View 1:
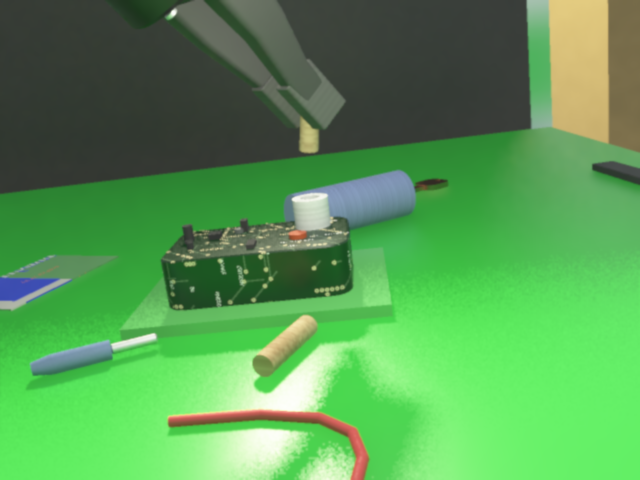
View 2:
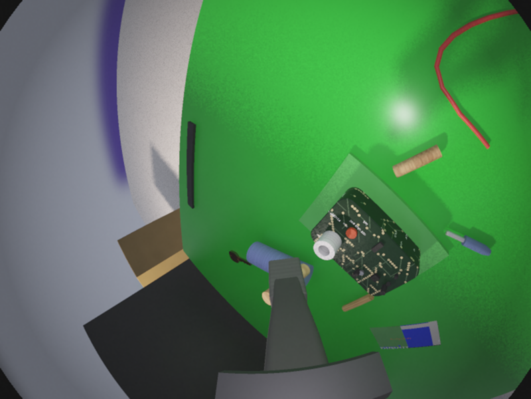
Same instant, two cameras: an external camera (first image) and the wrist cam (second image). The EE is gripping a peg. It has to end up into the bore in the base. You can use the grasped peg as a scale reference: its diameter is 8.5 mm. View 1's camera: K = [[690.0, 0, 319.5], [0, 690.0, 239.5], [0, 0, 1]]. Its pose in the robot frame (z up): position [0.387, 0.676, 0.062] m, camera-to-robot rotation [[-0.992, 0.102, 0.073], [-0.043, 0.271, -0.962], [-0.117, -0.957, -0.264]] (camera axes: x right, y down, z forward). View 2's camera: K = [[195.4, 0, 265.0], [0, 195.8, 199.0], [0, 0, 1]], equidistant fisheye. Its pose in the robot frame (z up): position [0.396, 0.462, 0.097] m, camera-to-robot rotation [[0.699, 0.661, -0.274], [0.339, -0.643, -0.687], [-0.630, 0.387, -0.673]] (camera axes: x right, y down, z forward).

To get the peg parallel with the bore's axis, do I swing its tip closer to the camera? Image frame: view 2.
Yes
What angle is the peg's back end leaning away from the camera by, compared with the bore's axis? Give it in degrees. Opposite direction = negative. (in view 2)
-10
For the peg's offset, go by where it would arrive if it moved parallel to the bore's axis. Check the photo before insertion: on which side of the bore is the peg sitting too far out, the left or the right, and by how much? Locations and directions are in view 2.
The left, 2.5 mm
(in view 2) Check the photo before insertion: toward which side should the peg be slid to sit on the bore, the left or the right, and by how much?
The right, 2.5 mm
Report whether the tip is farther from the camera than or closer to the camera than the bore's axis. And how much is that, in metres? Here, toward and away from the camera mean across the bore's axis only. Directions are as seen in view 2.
Farther, 0.0028 m
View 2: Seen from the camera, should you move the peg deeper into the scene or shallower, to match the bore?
Shallower
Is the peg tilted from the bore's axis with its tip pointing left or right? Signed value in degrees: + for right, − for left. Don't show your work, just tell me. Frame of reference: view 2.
7
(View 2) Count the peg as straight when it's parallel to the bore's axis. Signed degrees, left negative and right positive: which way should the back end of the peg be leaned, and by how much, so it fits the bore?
+7°
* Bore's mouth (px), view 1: [309, 197]
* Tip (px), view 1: [308, 150]
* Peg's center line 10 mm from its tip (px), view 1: [309, 128]
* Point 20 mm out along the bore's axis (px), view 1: [304, 154]
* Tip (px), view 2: [304, 269]
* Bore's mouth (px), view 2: [323, 250]
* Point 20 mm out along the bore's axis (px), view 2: [310, 268]
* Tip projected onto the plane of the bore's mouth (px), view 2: [319, 250]
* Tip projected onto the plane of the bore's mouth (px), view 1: [314, 195]
